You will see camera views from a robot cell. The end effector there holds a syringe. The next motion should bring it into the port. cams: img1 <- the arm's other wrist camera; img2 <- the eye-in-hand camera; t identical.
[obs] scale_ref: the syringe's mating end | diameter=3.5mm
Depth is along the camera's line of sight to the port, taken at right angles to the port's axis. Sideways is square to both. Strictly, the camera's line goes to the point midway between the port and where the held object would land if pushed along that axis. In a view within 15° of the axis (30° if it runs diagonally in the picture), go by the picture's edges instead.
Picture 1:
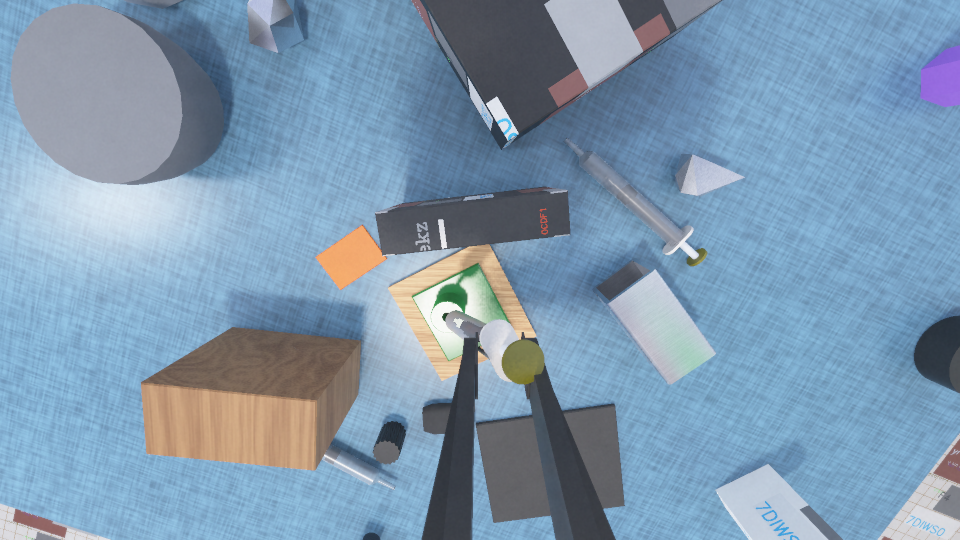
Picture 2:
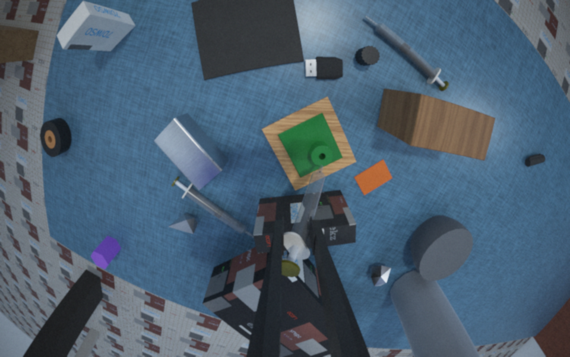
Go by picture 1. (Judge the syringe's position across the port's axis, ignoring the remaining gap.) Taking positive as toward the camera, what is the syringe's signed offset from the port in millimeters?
+5 mm

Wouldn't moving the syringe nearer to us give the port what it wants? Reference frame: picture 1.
No

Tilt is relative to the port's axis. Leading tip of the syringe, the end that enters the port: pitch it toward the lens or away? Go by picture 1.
Toward the lens

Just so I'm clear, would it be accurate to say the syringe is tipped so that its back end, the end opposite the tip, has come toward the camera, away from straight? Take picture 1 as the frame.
Yes

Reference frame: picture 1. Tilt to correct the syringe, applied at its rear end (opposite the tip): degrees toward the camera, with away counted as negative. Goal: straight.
-15°

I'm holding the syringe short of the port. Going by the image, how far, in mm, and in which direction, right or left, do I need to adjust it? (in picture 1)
1 mm, left

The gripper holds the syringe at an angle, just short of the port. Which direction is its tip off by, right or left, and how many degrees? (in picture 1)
Left, 13 degrees

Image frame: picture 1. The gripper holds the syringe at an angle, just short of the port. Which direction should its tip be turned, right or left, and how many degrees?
Right, 13 degrees
